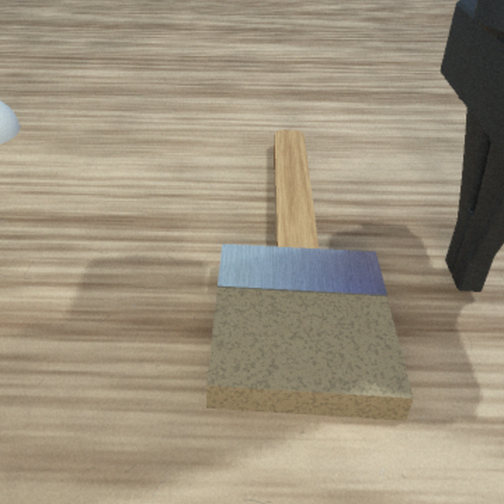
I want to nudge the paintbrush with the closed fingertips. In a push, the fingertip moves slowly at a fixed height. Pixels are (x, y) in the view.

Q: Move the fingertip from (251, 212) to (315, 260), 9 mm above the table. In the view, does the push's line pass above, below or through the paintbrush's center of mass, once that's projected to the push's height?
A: Above it

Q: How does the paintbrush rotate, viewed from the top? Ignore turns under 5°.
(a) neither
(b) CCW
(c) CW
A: c
